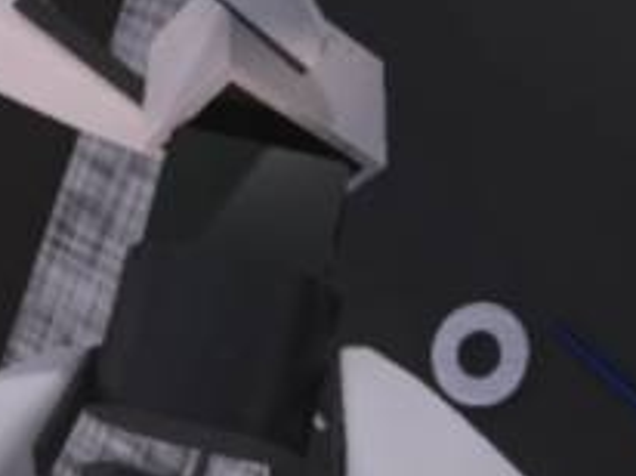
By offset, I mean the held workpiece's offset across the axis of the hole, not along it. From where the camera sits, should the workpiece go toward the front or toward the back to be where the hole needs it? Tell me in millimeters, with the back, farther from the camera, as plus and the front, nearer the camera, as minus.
+2.8 mm
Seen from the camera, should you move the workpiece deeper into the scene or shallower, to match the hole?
Deeper
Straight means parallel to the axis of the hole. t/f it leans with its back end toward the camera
false
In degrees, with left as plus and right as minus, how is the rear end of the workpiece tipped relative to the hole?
+12°
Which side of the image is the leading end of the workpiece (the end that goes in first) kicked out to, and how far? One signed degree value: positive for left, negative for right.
-12°
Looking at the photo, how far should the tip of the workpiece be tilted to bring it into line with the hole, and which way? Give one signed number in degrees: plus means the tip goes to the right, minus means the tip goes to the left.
-12°
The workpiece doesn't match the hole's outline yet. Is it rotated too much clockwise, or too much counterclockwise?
It's rotated too much counterclockwise.
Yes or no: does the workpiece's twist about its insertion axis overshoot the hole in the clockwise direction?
No
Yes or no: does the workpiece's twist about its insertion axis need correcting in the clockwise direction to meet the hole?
Yes
